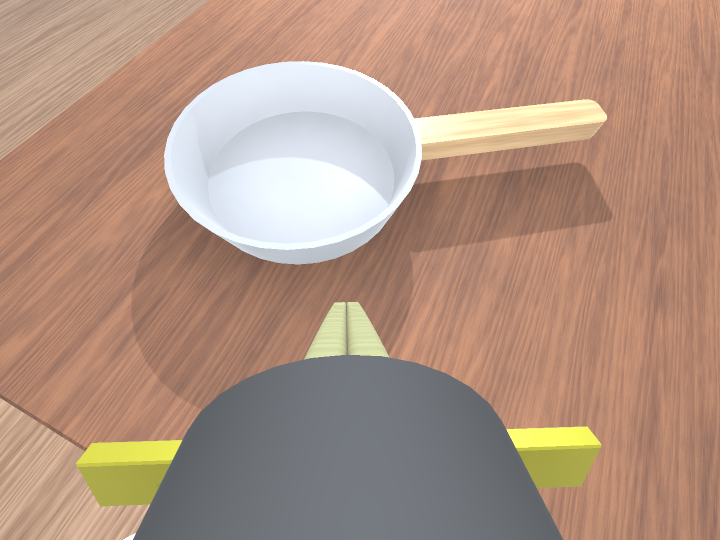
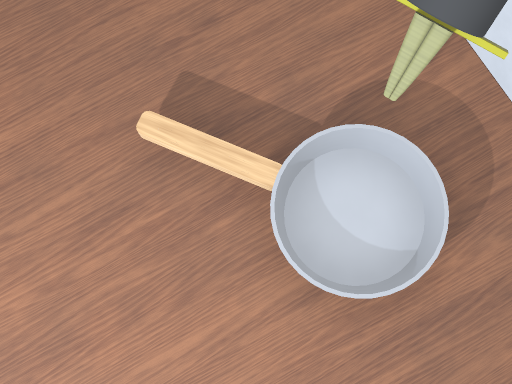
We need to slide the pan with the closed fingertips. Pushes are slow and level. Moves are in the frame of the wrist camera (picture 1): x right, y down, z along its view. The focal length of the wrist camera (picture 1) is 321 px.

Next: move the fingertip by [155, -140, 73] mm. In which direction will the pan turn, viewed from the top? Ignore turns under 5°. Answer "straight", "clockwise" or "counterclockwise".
counterclockwise
